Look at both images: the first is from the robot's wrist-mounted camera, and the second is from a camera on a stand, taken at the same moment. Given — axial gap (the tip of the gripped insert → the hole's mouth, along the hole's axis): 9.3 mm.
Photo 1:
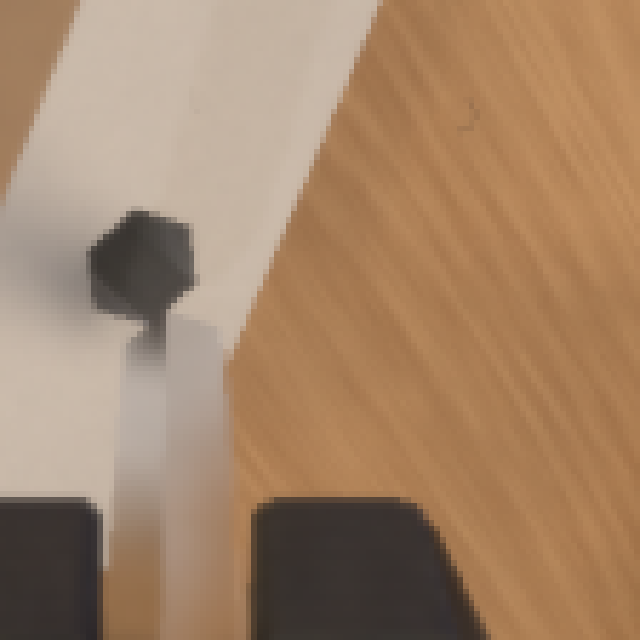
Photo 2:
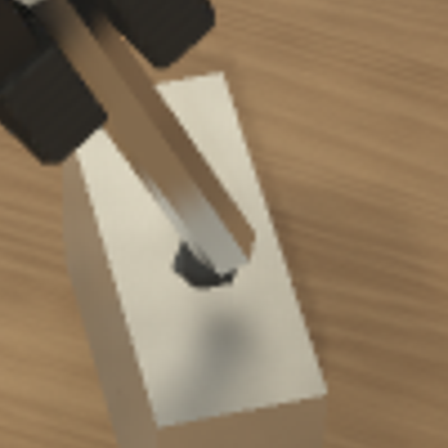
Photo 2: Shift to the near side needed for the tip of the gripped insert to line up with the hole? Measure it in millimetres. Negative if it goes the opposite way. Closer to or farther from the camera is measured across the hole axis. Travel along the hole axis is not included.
-4.0
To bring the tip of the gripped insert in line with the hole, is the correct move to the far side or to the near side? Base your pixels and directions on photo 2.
far side
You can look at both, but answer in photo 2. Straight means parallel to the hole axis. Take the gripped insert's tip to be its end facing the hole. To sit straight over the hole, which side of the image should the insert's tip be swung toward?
Left
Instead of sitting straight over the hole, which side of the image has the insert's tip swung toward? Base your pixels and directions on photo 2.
Right
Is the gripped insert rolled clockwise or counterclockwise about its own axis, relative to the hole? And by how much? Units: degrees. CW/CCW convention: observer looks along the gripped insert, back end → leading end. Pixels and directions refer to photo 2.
3 degrees counterclockwise
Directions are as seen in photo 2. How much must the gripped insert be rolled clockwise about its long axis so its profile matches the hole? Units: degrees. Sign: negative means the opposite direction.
3
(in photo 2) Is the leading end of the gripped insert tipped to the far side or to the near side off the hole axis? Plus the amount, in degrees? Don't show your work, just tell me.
10 degrees to the far side
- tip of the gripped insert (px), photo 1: [177, 363]
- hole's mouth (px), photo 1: [142, 267]
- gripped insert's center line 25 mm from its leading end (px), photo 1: [176, 470]
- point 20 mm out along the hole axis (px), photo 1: [234, 354]
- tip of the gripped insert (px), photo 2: [226, 246]
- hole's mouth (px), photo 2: [206, 261]
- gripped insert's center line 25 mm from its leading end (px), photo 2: [169, 165]
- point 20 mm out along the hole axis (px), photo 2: [210, 176]
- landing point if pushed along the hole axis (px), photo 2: [225, 285]
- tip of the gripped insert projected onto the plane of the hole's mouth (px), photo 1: [137, 323]
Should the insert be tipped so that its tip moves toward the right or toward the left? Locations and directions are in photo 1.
Its tip should move toward the left.
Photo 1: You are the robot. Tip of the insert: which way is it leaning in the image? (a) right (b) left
a
